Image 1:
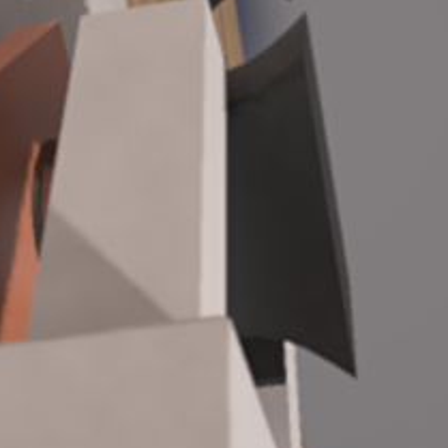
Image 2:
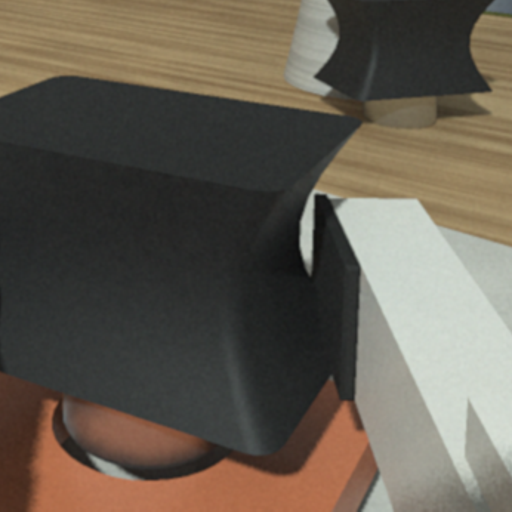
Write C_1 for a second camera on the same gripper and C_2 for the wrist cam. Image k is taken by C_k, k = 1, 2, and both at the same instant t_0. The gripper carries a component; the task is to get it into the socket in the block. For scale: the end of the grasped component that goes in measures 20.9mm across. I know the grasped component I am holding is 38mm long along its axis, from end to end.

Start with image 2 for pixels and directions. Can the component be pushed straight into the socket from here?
Yes. It's lined up and straight, so guide it straight in.
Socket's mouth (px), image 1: [61, 221]
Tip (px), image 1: [62, 222]
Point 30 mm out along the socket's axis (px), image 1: [269, 193]
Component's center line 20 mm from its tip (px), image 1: [200, 203]
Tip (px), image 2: [146, 418]
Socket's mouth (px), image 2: [146, 419]
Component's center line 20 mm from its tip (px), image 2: [148, 267]
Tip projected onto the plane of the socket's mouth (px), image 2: [146, 420]
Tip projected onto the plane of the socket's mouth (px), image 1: [61, 223]
